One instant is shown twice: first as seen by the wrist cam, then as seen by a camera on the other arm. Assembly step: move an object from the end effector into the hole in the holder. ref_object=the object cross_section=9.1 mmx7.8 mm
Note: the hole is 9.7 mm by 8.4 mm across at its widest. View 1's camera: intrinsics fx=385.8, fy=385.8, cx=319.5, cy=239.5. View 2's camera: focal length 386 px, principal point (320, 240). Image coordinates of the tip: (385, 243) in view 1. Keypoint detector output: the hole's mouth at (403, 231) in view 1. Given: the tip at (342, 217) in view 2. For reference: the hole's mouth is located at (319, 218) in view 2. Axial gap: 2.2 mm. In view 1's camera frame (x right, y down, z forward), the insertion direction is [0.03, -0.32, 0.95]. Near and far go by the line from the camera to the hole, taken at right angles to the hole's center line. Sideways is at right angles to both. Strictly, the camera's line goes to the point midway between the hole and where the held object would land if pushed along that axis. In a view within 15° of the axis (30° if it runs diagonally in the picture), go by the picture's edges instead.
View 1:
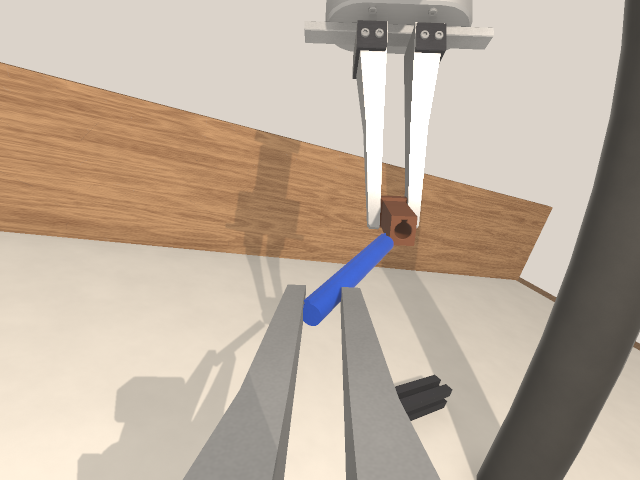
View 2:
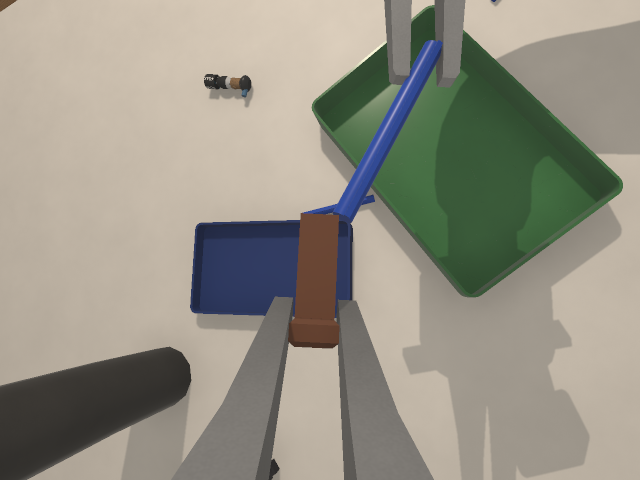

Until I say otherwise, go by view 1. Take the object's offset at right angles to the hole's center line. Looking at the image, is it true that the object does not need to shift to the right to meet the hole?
No
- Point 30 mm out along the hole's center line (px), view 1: (415, 252)
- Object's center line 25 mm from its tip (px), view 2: (373, 160)
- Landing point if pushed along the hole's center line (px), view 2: (341, 223)
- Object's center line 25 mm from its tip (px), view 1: (368, 260)

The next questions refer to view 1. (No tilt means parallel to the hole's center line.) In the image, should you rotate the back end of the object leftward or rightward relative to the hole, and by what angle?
Rightward, 22°

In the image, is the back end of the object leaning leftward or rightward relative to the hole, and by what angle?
Leftward, 22°
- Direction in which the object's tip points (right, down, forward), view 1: [0.45, -0.29, 0.84]

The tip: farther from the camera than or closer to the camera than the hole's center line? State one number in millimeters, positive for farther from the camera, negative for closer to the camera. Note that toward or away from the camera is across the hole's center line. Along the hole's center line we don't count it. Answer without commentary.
1.1

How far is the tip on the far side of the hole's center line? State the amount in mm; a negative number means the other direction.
1.1

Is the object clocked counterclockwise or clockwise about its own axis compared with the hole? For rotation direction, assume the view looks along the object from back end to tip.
Counterclockwise
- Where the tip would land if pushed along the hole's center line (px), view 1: (385, 241)

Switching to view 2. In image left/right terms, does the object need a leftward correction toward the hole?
Yes

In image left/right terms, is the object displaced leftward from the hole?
No

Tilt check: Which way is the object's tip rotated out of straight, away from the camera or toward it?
The tip is rotated 2° toward the camera.

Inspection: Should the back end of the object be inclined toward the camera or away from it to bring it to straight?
The back end should be inclined 2° toward the camera.
